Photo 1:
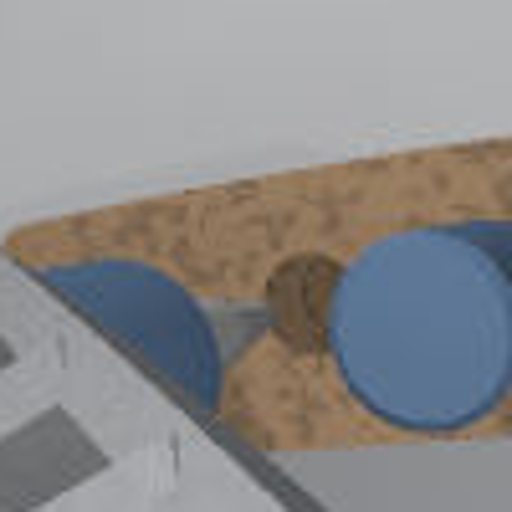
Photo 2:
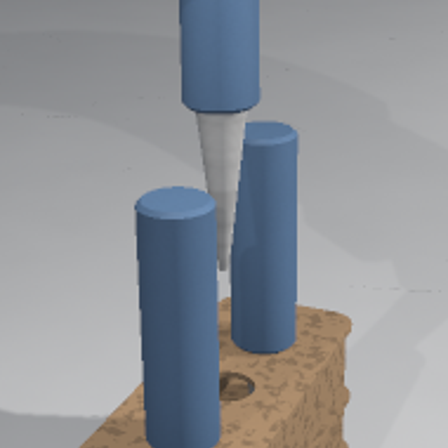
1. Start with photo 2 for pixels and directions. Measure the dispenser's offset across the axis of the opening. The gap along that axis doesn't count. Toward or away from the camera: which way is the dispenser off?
Toward the camera
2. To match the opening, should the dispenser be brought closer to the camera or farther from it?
Farther
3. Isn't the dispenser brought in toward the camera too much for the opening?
Yes
